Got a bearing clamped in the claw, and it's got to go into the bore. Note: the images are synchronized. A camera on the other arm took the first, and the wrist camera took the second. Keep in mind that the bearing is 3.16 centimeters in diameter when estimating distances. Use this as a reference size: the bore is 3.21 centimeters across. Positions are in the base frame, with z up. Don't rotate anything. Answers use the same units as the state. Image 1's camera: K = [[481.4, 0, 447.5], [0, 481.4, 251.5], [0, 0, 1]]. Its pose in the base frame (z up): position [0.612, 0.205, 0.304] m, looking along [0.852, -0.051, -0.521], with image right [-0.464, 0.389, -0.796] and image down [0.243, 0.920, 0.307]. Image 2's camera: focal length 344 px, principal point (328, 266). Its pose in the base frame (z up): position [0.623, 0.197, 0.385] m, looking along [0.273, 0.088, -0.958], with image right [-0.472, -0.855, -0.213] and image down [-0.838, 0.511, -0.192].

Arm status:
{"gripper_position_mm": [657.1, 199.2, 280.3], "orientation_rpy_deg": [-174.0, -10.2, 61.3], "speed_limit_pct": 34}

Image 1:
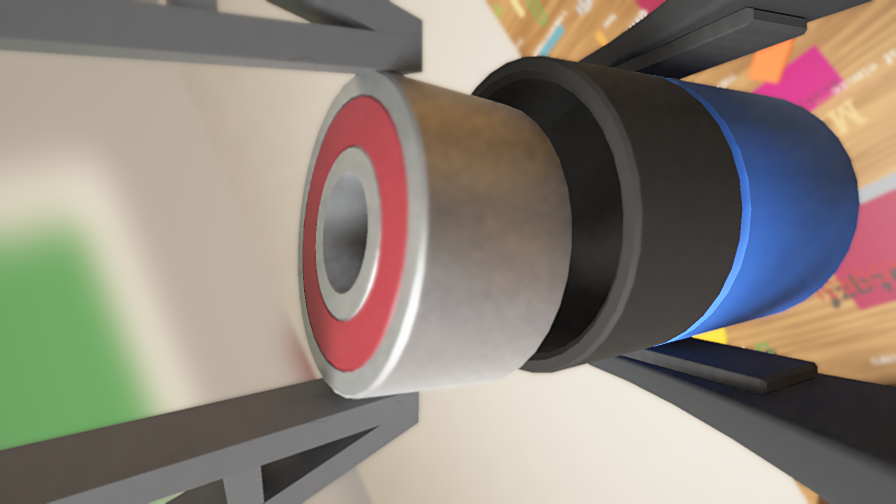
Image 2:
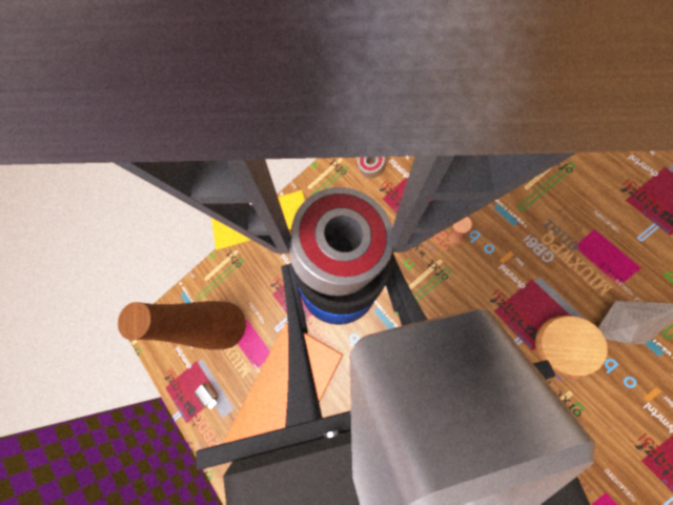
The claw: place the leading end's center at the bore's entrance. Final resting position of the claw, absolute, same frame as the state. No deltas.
[655.5, 198.4, 274.7]
